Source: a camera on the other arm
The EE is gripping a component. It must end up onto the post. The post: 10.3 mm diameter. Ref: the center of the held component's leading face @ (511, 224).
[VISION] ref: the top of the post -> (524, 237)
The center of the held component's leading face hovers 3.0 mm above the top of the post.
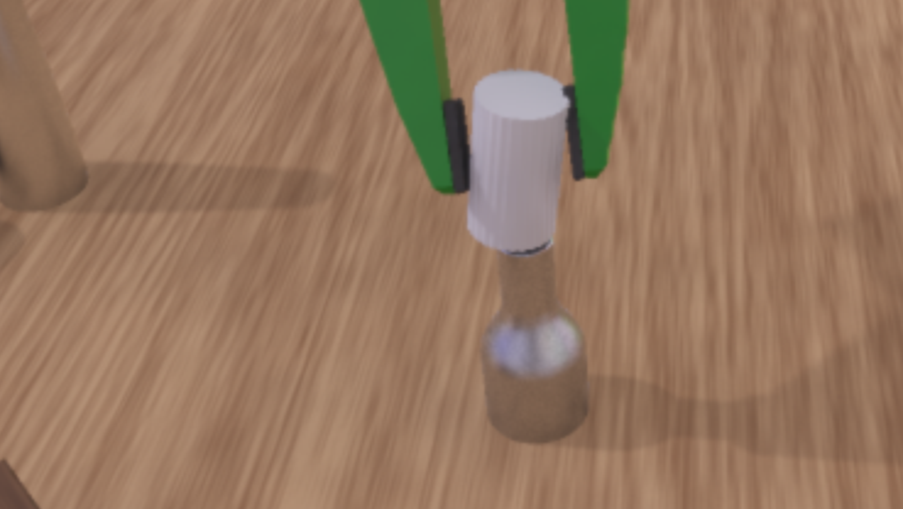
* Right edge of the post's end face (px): (553, 235)
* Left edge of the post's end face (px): (495, 240)
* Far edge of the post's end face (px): (522, 220)
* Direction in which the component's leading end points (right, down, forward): [-0.08, 0.77, 0.63]
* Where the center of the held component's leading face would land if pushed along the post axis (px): (512, 238)

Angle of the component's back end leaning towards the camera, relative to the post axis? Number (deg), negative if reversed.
+1
